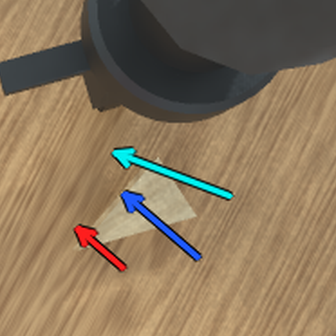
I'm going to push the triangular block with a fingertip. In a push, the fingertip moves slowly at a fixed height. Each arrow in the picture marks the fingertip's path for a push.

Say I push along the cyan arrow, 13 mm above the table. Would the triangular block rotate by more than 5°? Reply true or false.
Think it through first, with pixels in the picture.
The push goes from (229, 195) to (116, 153).
In the picture, it goes mostly left.
The center of mass is at (139, 208).
The push's line passes above the center of mass.
Pushing left, above the center of mass, turns it counterclockwise.
Answer: true
